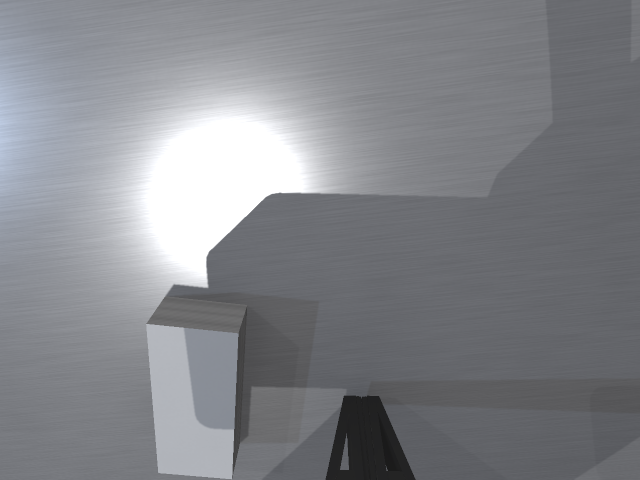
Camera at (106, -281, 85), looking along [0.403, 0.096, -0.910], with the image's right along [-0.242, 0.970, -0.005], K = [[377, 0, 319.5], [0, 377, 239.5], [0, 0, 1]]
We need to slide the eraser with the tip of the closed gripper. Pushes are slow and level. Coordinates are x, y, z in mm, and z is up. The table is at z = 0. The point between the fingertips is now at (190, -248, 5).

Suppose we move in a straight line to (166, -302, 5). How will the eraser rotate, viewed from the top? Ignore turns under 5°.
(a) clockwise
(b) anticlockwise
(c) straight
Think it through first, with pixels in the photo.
The push goes from (360, 406) to (185, 300).
In the photo, it goes mostly left.
The center of mass is at (200, 393). Projected to the push's height, it's at (201, 389).
The push's line passes above the center of mass.
Pushing left, above the center of mass, turns it counterclockwise.
Answer: b
